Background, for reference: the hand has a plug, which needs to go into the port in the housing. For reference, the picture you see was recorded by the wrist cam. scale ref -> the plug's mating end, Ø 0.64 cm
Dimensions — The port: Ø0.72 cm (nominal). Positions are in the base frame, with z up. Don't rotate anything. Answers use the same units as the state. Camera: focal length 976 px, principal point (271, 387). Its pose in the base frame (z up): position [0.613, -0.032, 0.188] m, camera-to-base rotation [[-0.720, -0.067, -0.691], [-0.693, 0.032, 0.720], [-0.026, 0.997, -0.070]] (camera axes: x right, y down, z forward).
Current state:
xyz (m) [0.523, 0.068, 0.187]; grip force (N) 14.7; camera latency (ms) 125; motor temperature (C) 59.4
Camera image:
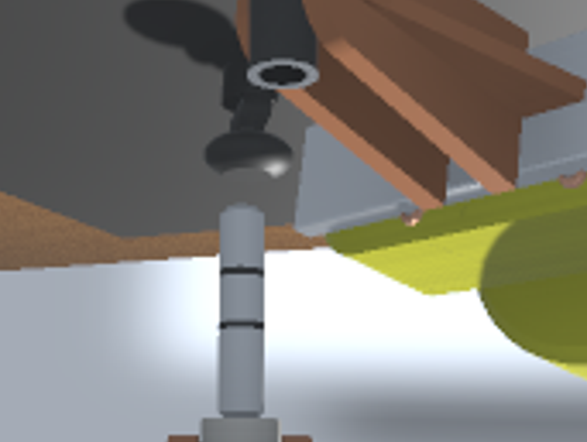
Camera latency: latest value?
125 ms

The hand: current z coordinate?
0.187

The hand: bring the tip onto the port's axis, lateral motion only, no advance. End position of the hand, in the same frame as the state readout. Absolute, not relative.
[0.518, 0.065, 0.187]

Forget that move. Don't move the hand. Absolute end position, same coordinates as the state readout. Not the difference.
[0.523, 0.068, 0.187]
